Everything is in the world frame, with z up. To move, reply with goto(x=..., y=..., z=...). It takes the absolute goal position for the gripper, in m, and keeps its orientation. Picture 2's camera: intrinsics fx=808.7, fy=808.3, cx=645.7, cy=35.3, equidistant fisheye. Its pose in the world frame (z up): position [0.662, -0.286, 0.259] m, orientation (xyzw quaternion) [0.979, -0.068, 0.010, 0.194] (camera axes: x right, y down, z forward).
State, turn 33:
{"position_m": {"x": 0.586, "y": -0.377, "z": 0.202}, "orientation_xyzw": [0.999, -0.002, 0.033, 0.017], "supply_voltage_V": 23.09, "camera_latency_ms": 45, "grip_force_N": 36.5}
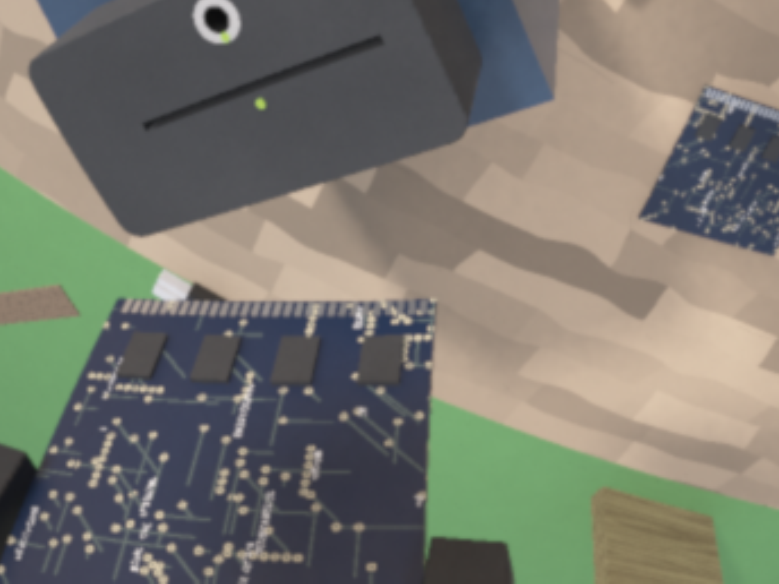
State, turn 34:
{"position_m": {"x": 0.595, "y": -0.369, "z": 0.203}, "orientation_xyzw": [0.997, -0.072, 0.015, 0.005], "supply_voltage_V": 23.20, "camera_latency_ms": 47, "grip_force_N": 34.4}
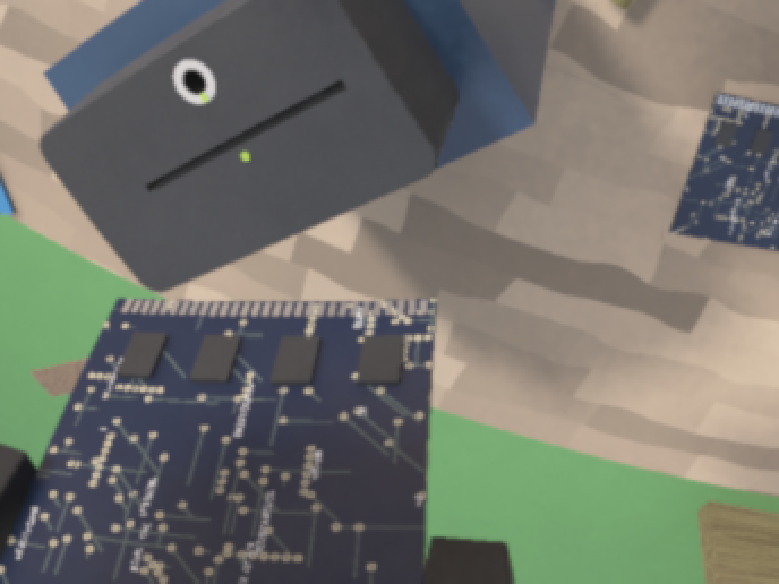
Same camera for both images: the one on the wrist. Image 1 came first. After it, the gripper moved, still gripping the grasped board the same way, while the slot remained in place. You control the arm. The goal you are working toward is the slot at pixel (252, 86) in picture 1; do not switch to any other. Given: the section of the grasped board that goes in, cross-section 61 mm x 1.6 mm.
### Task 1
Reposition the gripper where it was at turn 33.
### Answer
goto(x=0.586, y=-0.377, z=0.202)
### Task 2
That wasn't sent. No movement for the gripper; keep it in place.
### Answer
goto(x=0.595, y=-0.369, z=0.203)
